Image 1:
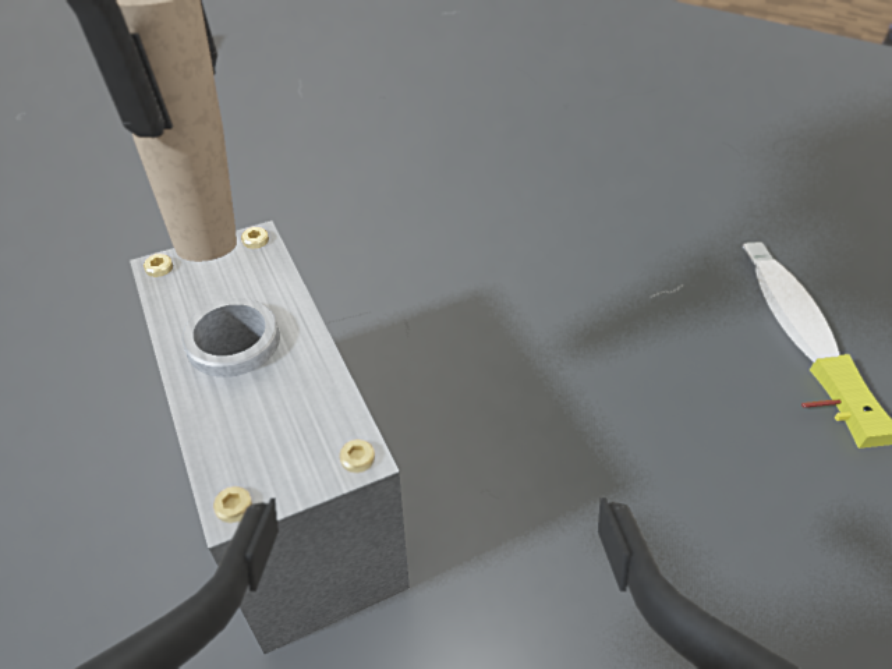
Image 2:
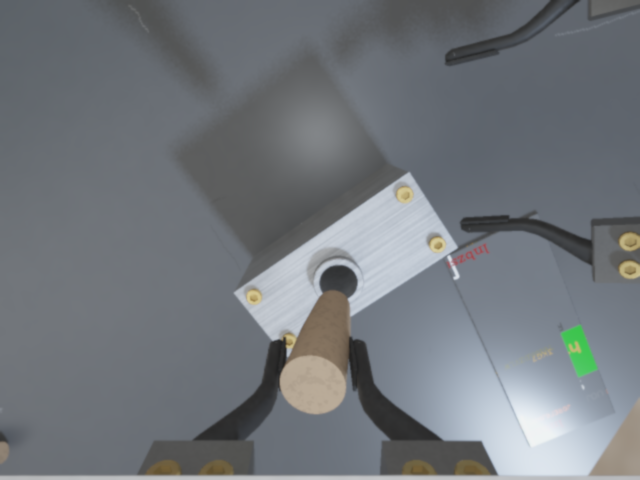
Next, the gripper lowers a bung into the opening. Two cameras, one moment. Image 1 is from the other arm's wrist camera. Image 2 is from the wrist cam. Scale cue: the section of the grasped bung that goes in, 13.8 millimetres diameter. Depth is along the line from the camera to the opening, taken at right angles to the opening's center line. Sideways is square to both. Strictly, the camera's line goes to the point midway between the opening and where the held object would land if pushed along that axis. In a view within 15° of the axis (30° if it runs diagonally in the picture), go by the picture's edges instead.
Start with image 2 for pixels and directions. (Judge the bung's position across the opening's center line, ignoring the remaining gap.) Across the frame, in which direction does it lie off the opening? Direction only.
left
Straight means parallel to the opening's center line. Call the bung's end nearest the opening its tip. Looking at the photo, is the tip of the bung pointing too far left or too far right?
It's pointing too far right.
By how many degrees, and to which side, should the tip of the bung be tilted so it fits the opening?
8° to the left
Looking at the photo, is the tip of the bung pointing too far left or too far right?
It's pointing too far right.
